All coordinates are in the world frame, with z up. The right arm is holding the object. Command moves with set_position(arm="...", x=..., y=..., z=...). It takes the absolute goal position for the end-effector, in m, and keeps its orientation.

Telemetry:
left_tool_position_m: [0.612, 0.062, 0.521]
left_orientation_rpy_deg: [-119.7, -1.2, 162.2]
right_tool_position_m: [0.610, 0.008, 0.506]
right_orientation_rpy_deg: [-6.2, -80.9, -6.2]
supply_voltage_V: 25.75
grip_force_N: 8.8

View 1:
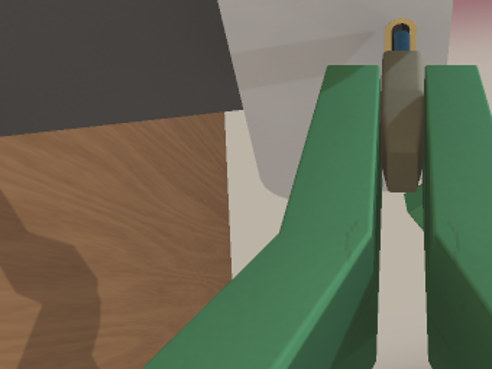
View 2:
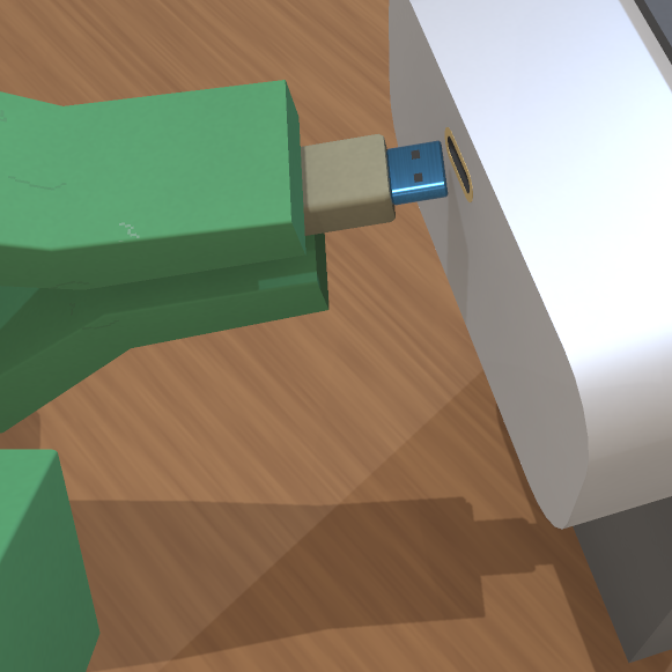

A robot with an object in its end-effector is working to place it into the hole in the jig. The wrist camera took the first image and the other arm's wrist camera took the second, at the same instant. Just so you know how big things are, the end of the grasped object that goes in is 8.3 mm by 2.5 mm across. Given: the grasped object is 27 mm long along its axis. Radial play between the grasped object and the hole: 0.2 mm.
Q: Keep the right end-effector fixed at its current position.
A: set_position(arm="right", x=0.610, y=0.008, z=0.506)

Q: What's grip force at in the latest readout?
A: 8.8 N
